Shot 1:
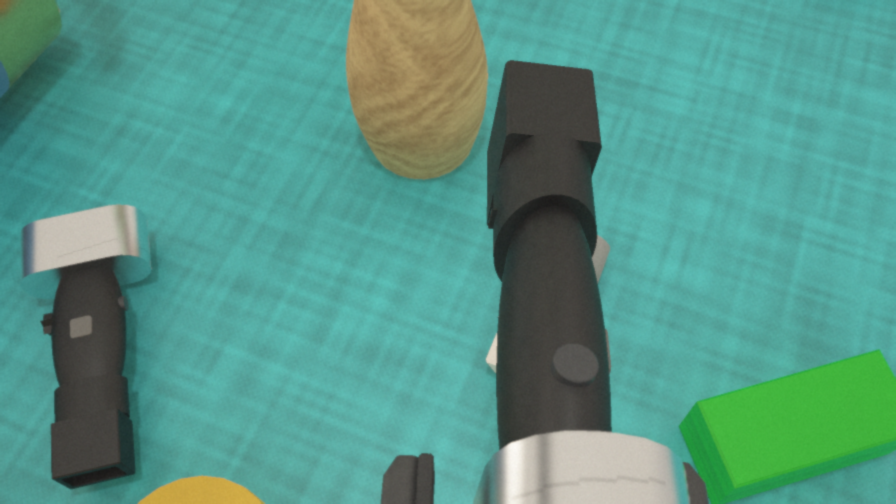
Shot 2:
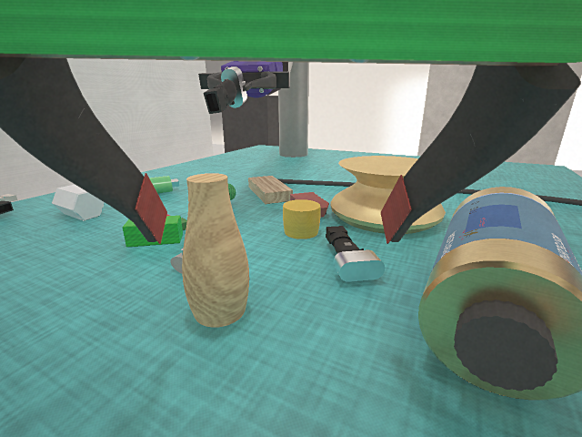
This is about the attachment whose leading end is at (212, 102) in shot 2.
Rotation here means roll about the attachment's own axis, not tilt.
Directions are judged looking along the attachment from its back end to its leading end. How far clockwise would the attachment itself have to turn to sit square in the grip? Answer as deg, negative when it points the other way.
-7
